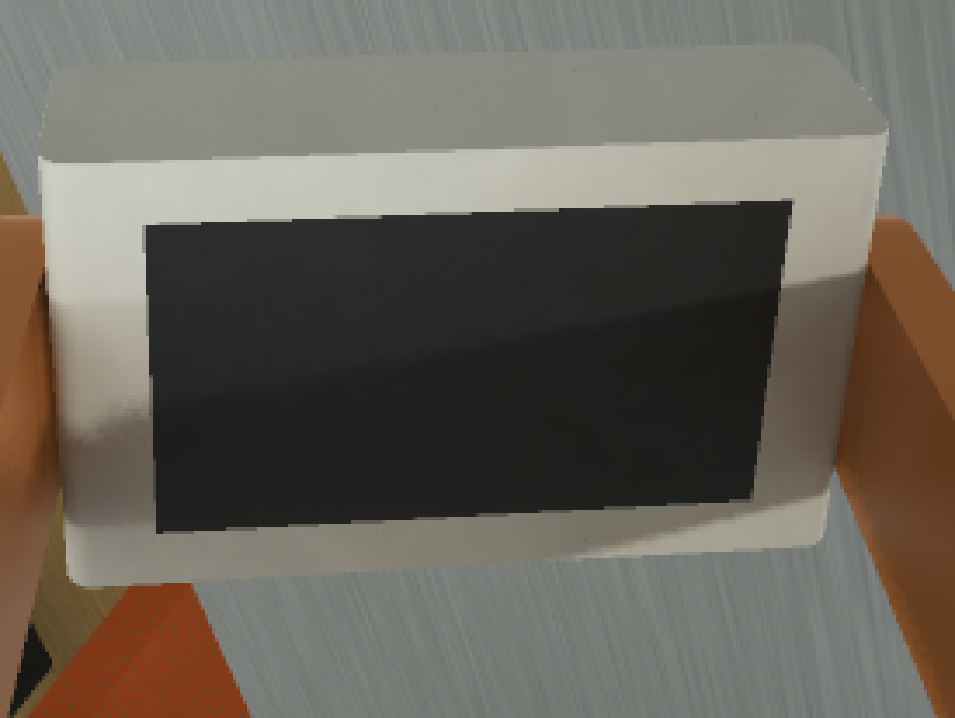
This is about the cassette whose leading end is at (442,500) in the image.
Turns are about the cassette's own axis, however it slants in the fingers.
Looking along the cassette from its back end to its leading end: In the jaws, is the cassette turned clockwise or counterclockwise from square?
Counterclockwise
